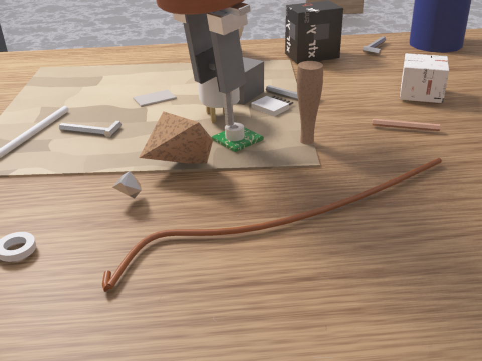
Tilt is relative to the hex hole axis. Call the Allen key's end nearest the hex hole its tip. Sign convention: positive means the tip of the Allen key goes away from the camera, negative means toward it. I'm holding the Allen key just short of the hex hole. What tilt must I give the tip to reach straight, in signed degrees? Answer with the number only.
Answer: 13

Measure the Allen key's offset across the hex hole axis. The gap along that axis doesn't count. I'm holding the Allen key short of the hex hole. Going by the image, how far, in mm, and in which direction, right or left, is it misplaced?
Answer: 4 mm, left

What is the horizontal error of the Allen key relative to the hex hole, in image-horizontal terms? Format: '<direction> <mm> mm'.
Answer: left 4 mm

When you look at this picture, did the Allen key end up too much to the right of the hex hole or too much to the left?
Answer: left
